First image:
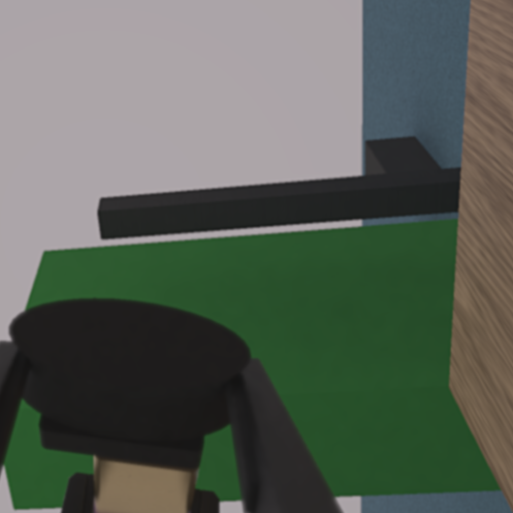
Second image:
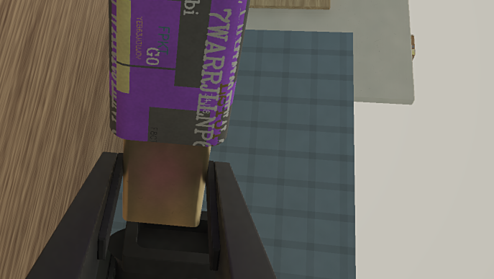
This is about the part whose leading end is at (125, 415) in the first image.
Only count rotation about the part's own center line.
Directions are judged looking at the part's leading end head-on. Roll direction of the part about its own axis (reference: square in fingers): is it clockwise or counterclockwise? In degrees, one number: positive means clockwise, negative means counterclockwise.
-4
